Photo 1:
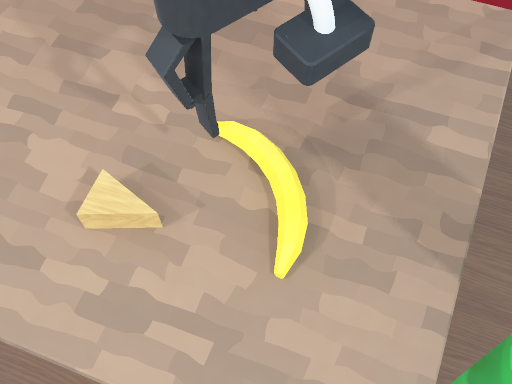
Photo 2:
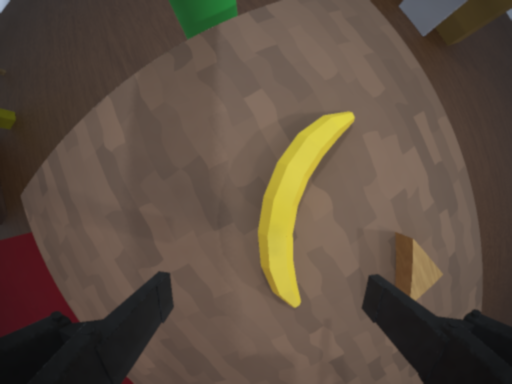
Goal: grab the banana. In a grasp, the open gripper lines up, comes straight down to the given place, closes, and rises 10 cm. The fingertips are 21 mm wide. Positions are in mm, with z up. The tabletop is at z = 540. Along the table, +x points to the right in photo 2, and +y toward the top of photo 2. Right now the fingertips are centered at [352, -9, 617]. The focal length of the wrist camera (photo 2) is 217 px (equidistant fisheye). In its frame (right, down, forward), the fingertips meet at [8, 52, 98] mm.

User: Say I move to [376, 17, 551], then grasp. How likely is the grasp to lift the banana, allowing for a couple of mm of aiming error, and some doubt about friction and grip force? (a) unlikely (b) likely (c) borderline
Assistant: c
